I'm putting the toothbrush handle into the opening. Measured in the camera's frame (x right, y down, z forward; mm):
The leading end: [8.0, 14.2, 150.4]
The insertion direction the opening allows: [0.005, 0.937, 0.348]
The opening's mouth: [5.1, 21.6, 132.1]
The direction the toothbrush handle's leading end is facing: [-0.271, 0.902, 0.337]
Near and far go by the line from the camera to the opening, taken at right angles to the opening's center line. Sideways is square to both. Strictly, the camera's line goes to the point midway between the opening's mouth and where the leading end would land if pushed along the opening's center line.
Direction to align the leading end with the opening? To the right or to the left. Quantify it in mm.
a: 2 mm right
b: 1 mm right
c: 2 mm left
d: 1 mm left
c
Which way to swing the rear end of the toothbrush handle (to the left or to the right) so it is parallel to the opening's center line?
left
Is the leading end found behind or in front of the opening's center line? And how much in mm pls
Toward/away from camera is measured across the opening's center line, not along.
behind, 20 mm
